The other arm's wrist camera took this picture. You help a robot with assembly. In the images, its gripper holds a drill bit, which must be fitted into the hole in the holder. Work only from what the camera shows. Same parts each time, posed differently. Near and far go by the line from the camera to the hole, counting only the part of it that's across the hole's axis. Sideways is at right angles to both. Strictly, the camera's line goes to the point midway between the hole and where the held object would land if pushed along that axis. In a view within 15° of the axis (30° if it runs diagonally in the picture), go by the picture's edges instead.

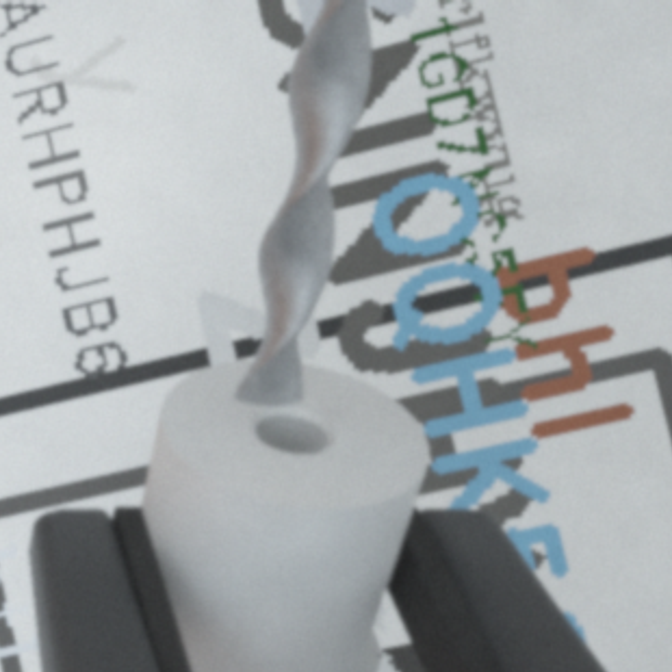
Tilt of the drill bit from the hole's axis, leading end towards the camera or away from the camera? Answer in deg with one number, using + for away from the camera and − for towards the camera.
0
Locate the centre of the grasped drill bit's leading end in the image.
(267, 397)
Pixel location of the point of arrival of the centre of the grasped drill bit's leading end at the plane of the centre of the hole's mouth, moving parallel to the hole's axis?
(260, 427)

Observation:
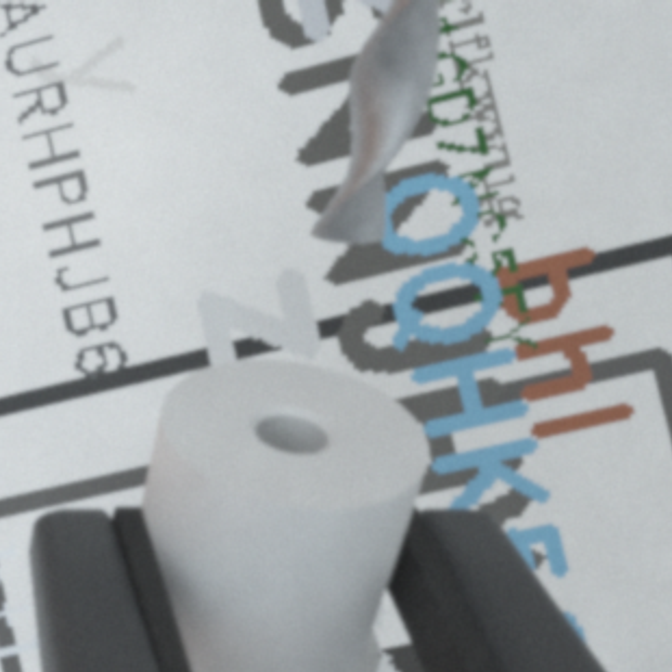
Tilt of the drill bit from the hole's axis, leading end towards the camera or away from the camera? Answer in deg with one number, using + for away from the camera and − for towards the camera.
3
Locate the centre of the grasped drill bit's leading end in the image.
(347, 234)
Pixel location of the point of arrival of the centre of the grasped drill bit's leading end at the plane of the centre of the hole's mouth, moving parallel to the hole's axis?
(290, 441)

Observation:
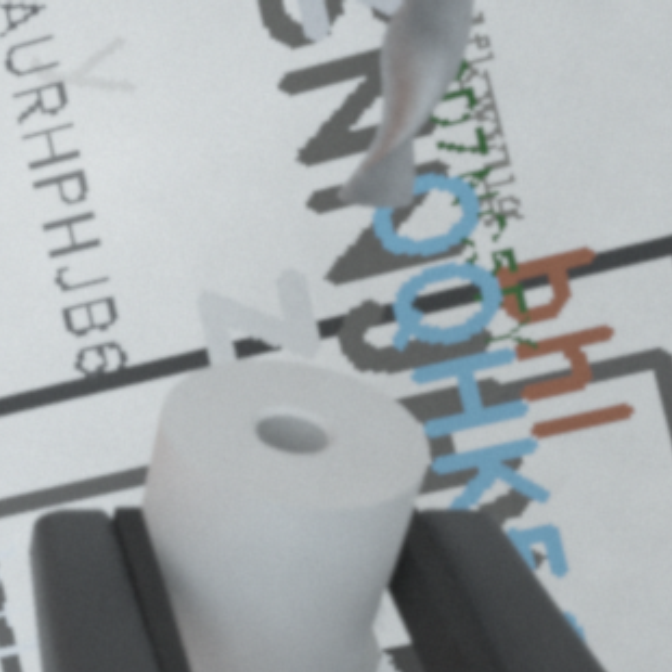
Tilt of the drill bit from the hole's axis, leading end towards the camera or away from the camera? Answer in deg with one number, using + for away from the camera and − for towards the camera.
6
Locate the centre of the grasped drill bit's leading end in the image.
(374, 198)
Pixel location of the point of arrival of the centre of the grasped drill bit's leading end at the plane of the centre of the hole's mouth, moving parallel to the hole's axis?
(309, 431)

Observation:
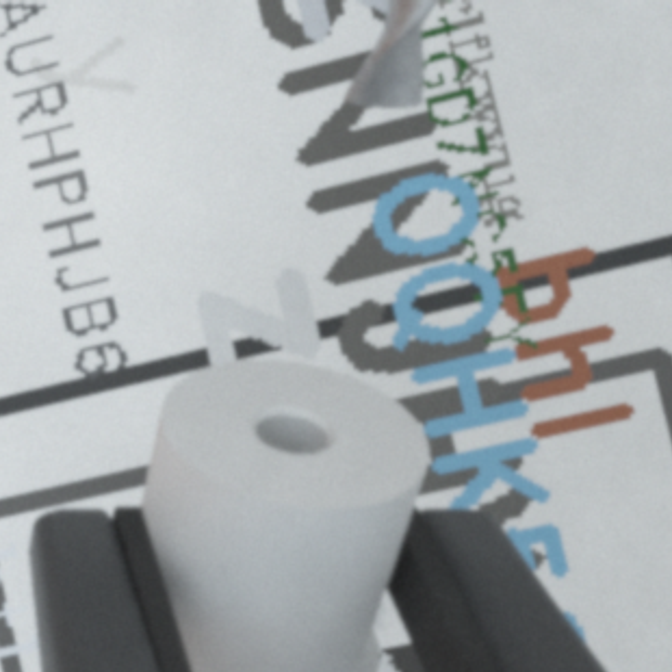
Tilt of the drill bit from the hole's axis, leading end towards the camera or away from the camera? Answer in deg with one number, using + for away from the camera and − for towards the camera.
0
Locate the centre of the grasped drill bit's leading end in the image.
(382, 100)
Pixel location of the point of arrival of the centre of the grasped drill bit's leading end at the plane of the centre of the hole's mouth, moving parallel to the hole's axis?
(293, 430)
